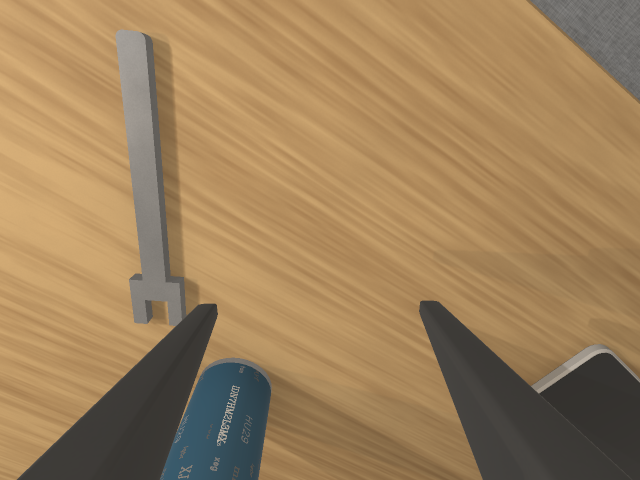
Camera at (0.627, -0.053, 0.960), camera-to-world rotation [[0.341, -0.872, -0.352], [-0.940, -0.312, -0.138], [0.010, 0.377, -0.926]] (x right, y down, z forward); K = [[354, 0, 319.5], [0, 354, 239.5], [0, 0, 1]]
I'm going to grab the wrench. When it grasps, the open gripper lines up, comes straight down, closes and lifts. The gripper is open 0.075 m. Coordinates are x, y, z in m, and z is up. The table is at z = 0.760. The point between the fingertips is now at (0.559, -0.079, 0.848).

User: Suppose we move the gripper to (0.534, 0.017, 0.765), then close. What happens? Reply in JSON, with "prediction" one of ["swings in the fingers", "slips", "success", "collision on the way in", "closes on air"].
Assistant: {"prediction": "success"}

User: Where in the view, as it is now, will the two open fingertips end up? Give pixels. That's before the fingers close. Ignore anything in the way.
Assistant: (81, 216) and (211, 214)

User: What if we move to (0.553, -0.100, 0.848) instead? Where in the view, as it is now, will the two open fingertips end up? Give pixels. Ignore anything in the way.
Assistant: (268, 336) and (463, 333)

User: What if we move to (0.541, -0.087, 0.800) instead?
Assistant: (248, 289) and (393, 287)
